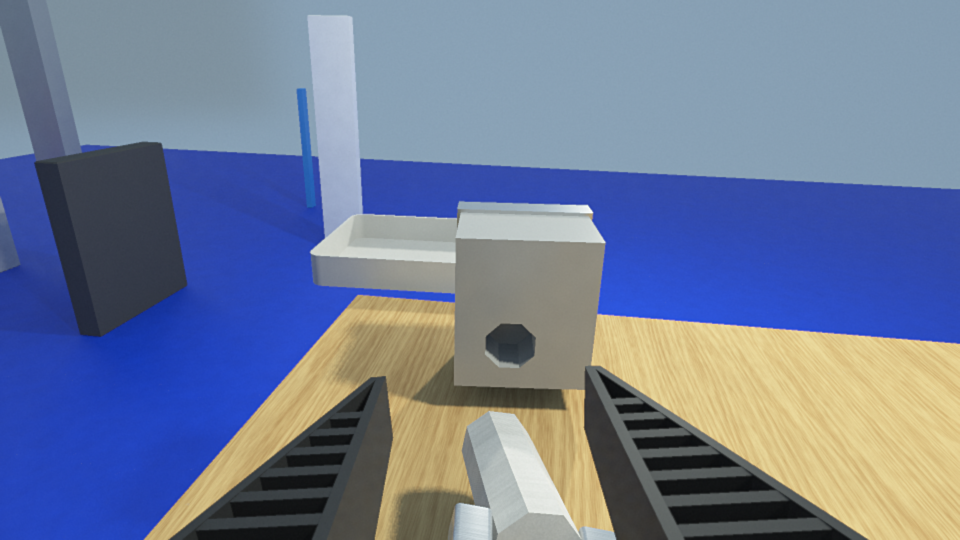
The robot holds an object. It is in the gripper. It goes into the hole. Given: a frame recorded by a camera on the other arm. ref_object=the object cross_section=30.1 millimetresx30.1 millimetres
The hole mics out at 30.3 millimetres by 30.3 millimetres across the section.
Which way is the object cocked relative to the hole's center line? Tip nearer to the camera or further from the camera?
further
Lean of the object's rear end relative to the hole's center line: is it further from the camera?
no
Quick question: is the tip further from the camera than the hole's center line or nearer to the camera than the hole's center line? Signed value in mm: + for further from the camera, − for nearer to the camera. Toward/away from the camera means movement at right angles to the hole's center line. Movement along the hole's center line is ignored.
6.2
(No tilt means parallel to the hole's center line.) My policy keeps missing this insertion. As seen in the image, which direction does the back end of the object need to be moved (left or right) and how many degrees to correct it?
Left, 11 degrees
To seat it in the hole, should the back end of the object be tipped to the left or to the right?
left
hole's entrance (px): (510, 346)
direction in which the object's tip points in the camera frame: [-0.16, -0.20, 0.97]
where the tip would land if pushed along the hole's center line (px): (494, 355)
